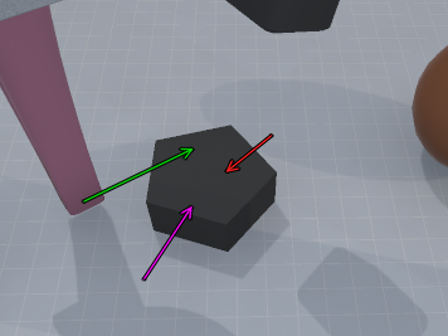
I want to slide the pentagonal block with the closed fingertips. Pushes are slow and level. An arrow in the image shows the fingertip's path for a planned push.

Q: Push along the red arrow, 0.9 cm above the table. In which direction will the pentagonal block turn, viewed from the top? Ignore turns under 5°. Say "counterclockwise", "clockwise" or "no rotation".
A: no rotation
